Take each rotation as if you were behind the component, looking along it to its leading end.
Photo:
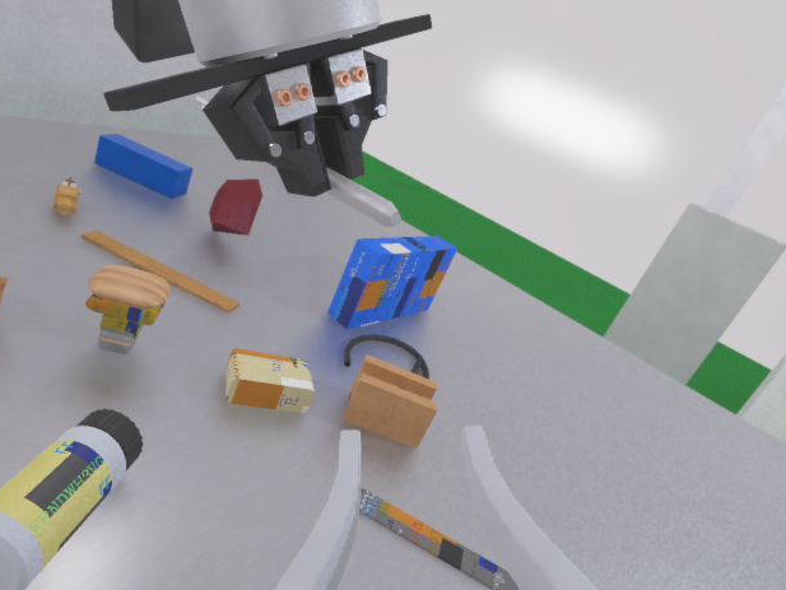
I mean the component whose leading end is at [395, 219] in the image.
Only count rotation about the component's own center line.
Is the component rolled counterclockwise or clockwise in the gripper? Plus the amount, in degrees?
Clockwise, 27°
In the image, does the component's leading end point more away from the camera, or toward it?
Toward
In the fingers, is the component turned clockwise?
Yes
